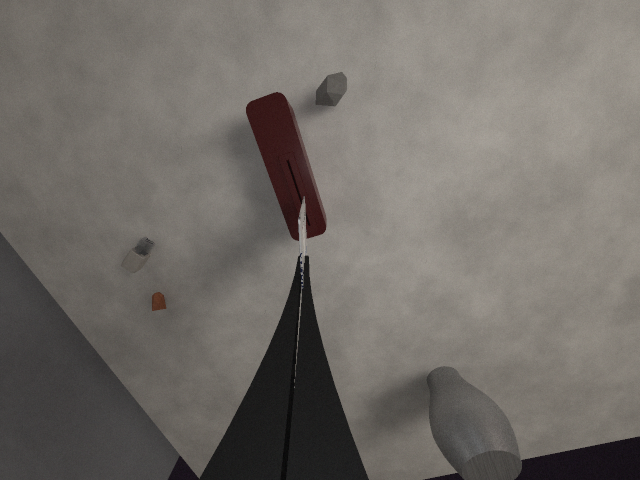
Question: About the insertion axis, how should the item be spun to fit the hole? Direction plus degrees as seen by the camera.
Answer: CCW 16.1°

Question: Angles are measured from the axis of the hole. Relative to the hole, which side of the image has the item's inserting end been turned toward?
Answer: Left

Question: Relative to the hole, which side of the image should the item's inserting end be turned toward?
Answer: Right

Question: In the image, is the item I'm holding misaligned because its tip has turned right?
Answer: No

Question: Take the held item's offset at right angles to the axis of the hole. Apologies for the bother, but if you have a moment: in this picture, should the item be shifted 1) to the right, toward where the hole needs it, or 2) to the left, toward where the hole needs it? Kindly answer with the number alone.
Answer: 2

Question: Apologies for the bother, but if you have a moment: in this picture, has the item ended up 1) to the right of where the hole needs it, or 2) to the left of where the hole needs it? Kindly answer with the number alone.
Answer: 1

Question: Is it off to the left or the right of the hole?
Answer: right

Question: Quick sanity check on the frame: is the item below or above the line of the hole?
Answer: Below
